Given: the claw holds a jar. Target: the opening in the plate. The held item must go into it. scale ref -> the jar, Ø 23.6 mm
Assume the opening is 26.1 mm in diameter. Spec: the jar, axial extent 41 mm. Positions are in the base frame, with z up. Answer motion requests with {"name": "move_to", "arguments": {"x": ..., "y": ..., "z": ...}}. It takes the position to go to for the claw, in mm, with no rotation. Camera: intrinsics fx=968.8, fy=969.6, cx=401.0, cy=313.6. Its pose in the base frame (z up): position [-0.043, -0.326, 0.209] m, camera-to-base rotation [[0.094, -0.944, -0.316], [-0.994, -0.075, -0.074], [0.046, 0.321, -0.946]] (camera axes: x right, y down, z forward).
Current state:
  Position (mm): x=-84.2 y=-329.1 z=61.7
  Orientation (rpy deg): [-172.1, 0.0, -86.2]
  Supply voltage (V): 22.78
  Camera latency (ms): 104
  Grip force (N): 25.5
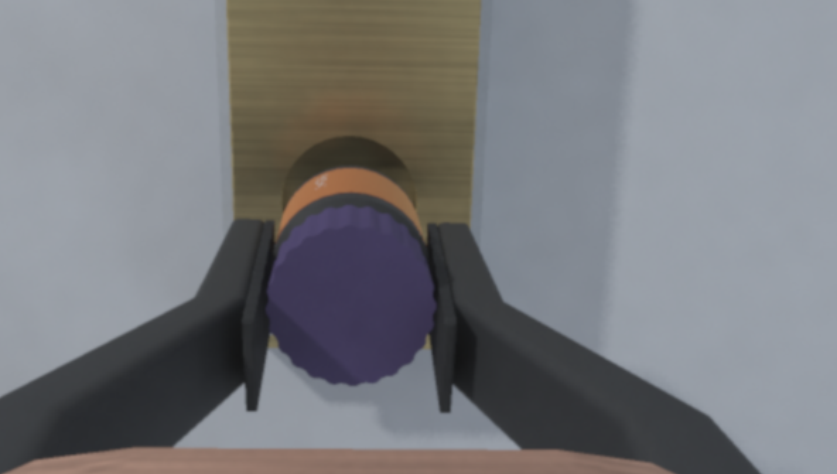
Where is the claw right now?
x=-84.2 y=-329.1 z=61.7
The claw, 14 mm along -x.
{"name": "move_to", "arguments": {"x": -98.2, "y": -329.1, "z": 61.7}}
